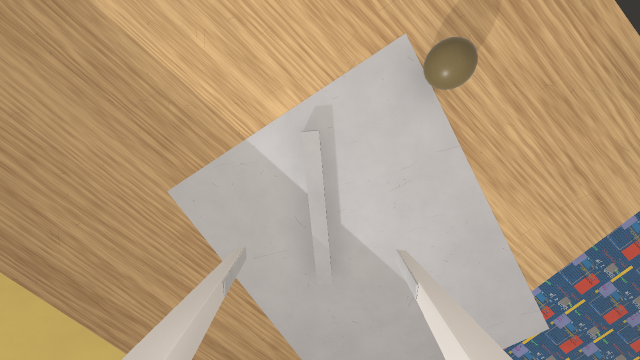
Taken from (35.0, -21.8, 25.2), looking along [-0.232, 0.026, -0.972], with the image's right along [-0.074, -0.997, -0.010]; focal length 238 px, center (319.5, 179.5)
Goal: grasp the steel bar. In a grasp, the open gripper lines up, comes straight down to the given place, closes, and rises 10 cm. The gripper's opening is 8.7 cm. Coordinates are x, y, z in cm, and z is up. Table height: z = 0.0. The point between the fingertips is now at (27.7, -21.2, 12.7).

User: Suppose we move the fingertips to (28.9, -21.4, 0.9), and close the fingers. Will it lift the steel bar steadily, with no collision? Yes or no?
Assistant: Yes

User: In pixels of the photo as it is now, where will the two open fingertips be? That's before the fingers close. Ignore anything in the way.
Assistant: (281, 182) and (363, 183)

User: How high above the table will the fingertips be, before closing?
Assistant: 0.9 cm
